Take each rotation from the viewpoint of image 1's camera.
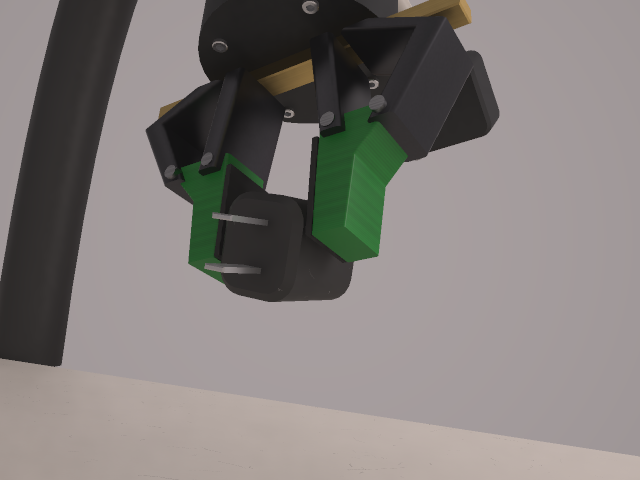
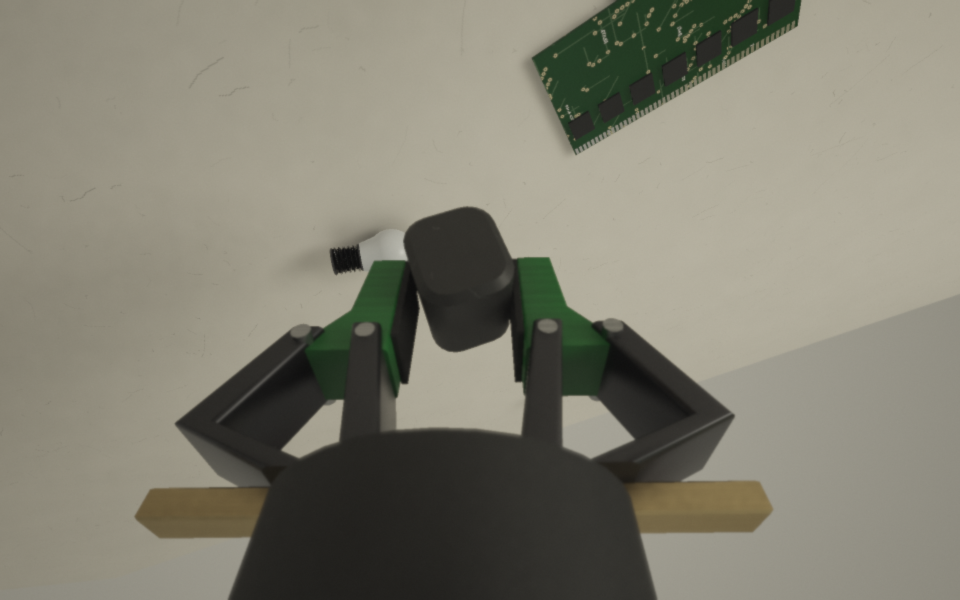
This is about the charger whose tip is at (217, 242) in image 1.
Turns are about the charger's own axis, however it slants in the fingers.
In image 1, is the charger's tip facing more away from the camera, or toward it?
toward
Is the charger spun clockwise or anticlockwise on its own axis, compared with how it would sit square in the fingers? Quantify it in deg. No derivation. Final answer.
19 degrees clockwise
